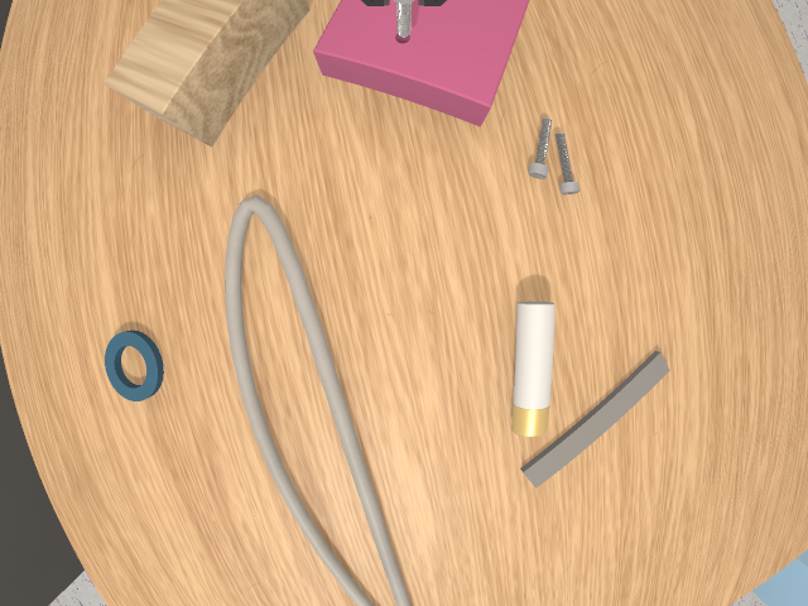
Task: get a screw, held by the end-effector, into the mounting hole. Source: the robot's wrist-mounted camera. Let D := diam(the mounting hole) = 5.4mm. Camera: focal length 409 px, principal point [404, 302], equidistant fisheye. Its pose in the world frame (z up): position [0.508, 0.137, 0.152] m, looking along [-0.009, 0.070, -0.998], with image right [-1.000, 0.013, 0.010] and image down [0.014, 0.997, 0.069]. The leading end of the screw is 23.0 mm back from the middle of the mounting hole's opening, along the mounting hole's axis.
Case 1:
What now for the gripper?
Move the screw 13 mm to the far side. Then slide it straight in.
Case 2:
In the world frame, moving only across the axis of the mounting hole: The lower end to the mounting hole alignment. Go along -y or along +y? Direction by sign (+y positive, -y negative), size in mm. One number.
-13
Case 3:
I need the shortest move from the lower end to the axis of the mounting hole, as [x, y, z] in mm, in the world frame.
[0.0, -13.1, 0.0]
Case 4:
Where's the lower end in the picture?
[404, 32]
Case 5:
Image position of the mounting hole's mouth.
[402, 37]
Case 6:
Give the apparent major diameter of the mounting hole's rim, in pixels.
15 px
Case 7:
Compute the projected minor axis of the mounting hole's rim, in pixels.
12 px
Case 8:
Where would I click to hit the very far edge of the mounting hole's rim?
[402, 31]
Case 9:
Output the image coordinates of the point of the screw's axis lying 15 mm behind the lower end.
[404, 4]
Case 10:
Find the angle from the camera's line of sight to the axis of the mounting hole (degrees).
33°
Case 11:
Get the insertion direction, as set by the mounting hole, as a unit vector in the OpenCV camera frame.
[-0.01, -0.07, 1.00]
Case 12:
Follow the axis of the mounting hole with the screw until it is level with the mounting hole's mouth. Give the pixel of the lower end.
[403, 67]
